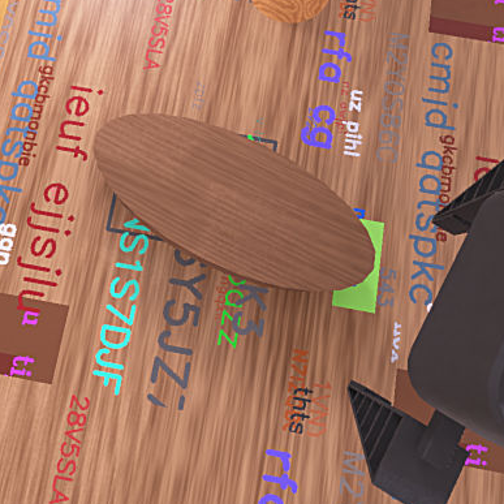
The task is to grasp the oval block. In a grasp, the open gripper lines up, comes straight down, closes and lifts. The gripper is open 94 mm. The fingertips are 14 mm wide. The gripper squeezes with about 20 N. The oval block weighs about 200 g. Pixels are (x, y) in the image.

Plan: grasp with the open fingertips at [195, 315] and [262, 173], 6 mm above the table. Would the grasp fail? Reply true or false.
true
